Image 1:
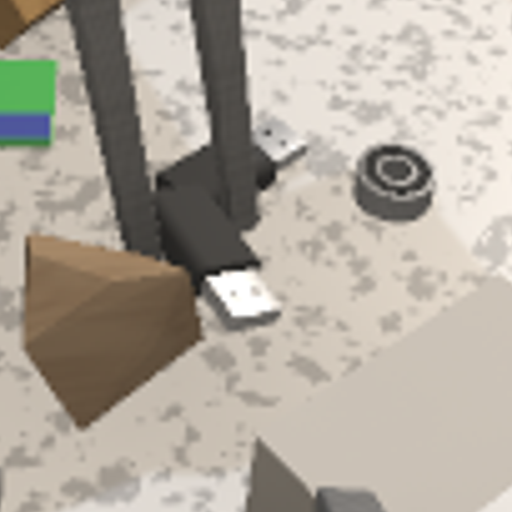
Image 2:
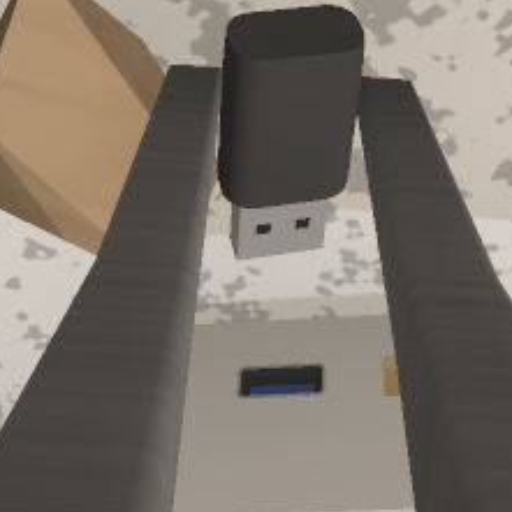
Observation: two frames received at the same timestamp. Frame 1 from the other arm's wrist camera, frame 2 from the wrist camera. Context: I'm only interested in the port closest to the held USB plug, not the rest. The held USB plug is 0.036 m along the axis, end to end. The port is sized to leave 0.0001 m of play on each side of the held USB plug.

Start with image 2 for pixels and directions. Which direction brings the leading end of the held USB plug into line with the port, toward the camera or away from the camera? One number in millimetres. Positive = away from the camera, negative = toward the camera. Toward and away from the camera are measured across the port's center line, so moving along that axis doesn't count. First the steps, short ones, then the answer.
Image 2: tip at (276, 243), port at (281, 380)
Image 1: tip at (256, 321), port at (348, 430)
Let g be the gap along the axis, d the offset away from image 2's camera, and s the offset to the right in image 2
s ≈ 2.5 mm
In image 2 it looks 17.7 mm out along the axis: 0.6 g + 0.8 d - 0.01 s = 17.7
In image 1 it looks 28.4 mm out along the axis: 0.94 g - 0.27 d - 0.21 s = 28.4
Solving: g = 30.6 mm, d = -0.8 mm
Answer: 0.8

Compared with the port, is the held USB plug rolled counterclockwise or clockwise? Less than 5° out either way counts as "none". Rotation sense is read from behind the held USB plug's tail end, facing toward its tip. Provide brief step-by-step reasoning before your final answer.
Across its tip, its midline runs from (232, 249) to (318, 237)
Matched to the port, that would run from (231, 240) to (320, 246)
So it's rolled about 15° counterclockwise
Answer: counterclockwise

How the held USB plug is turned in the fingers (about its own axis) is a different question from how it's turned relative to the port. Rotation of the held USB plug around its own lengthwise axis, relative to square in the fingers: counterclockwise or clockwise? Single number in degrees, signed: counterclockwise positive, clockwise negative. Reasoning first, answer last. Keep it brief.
Across its tip, its midline runs from (232, 249) to (318, 237)
Square in the fingers, that would run from (231, 240) to (320, 246)
So it's rolled about 15° counterclockwise
Answer: 15

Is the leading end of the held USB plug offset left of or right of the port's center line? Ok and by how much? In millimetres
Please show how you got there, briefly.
Tip at (276, 243), port at (281, 380)
Gap along the axis ≈ 30.5 mm
Pushed straight in, it lands at (298, 382)
Its miss has a component of 16.9 px right
Scale that way ≈ 6.66 px/mm
Offset = 16.9 / 6.66 = 2.5 mm
Answer: right, 2.5 mm

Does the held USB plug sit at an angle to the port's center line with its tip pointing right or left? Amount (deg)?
left, 10°

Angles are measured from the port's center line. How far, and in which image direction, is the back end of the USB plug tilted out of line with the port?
10° to the right

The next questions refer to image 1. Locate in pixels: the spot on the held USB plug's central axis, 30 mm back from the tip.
(185, 222)

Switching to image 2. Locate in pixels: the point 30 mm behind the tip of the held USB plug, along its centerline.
(292, 72)

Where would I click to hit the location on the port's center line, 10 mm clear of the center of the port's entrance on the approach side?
(273, 338)

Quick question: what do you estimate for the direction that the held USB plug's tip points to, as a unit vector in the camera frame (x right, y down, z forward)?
[-0.07, 0.79, 0.61]

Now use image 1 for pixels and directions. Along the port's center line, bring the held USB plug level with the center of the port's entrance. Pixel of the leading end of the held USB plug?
(359, 422)

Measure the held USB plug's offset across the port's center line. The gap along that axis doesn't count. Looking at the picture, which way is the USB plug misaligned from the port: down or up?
Up

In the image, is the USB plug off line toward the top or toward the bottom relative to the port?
Toward the top
